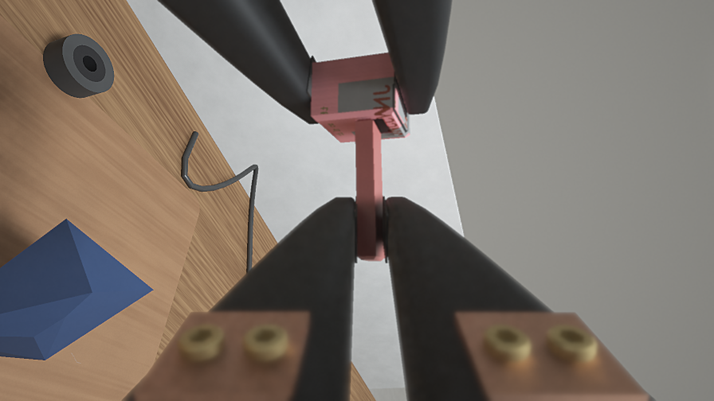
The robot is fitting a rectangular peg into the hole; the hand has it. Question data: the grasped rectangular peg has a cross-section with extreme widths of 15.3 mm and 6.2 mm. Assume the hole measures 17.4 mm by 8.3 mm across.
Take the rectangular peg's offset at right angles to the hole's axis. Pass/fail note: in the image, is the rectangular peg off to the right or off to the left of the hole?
Off to the left

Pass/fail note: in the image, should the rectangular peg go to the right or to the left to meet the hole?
To the right

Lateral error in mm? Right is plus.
-2.7 mm

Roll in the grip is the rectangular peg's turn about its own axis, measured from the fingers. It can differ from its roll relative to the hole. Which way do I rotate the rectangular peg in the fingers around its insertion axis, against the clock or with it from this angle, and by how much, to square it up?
With the clock, 13°

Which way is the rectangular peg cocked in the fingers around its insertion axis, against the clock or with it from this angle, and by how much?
Against the clock, 13°

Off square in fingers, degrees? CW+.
-13°

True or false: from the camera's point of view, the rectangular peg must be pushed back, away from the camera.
True

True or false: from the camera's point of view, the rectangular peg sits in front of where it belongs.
True

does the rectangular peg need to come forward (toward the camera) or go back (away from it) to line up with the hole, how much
back, 3.8 mm

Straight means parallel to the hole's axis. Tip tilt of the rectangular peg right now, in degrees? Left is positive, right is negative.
+2°
